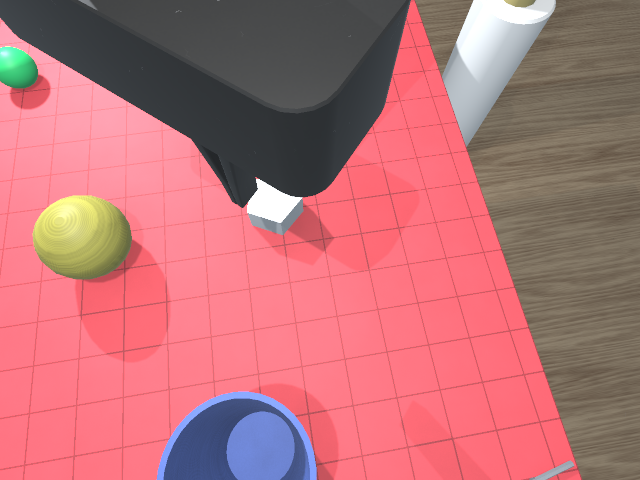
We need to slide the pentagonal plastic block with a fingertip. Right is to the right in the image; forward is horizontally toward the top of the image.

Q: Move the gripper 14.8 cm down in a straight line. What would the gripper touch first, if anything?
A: The table
